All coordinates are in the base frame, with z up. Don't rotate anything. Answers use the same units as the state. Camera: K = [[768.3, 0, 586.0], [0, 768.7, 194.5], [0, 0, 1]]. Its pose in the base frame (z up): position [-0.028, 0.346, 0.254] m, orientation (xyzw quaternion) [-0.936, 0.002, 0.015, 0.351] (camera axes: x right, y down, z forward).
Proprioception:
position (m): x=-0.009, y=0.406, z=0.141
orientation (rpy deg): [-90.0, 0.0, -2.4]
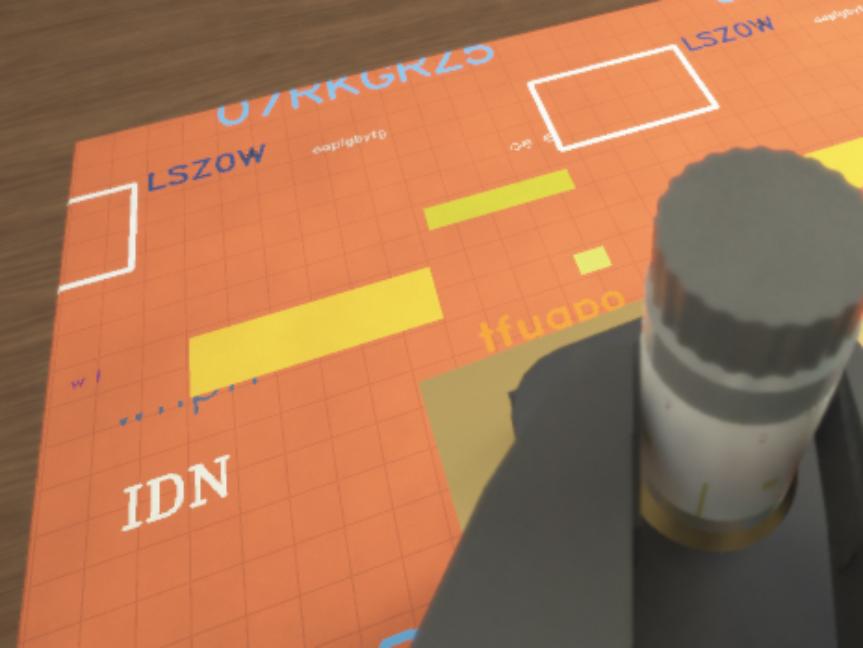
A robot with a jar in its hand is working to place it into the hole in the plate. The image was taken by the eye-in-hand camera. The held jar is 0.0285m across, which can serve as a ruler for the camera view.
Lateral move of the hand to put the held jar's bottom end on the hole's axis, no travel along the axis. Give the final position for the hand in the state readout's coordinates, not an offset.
x=-0.009, y=0.406, z=0.141

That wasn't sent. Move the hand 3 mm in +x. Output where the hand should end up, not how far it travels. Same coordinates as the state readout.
x=-0.006, y=0.406, z=0.141
